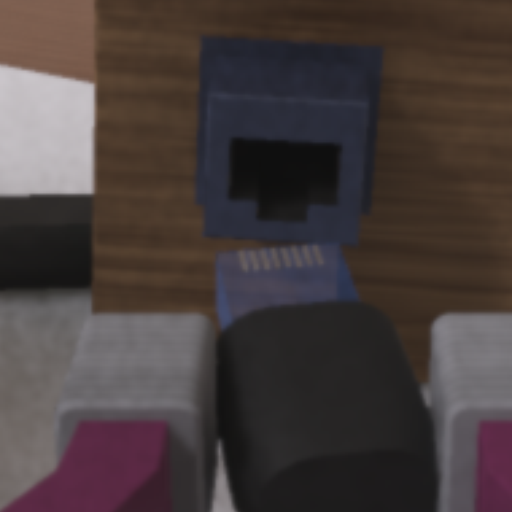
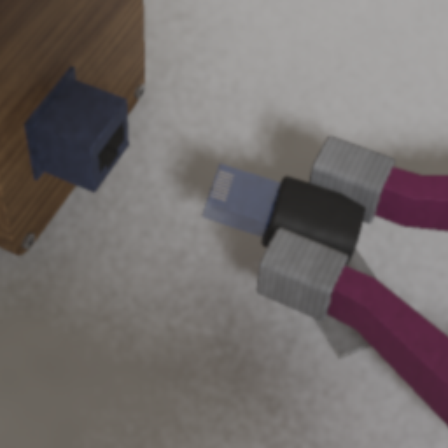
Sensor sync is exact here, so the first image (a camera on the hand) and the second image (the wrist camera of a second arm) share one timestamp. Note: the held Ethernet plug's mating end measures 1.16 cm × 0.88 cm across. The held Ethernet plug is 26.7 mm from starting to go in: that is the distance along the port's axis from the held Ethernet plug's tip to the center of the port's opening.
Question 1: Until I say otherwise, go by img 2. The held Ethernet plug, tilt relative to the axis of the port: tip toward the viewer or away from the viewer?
toward
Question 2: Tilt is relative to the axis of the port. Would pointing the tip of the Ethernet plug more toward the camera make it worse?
Yes
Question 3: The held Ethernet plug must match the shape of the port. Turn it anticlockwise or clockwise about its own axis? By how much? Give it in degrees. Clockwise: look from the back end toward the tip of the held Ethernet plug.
clockwise, 4°
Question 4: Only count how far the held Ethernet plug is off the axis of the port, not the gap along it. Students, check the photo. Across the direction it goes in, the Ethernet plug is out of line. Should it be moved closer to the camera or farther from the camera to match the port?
Closer
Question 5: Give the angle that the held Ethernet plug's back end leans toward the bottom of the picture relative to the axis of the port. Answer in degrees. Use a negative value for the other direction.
-4
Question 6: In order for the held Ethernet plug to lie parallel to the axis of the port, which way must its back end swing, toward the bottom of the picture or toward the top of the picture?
down
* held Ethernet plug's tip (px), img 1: [276, 275]
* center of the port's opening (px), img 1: [284, 172]
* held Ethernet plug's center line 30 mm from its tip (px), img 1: [336, 477]
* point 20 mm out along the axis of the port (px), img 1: [279, 238]
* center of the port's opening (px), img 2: [111, 147]
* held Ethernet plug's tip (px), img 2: [210, 189]
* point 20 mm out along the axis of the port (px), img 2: [185, 176]
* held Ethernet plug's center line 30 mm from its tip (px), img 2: [335, 231]
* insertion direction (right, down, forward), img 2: [-0.86, -0.37, 0.35]
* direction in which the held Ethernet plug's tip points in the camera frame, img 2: [-0.94, -0.32, 0.12]
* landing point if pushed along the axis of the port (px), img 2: [111, 150]
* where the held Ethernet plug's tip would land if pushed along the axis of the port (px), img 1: [283, 181]
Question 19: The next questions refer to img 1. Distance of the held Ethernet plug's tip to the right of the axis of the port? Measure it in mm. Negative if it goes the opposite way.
0.0
